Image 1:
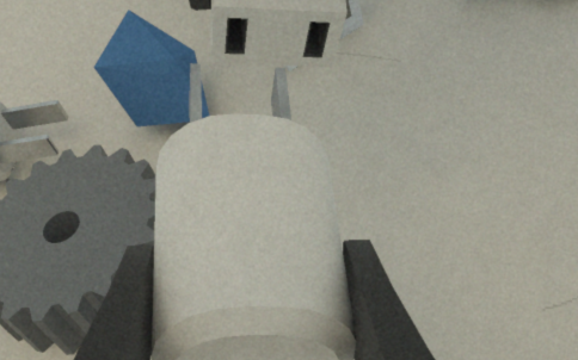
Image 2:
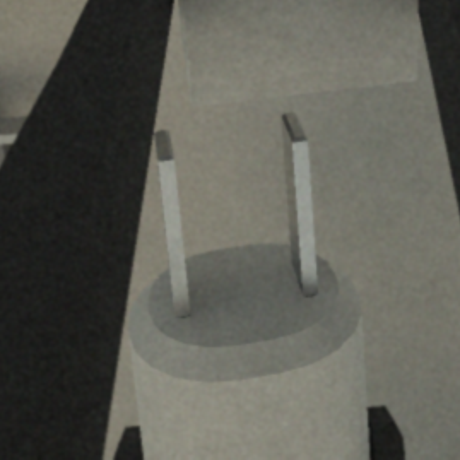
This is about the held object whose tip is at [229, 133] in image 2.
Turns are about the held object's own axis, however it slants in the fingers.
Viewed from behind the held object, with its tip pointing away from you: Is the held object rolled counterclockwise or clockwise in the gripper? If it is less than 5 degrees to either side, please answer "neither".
Clockwise
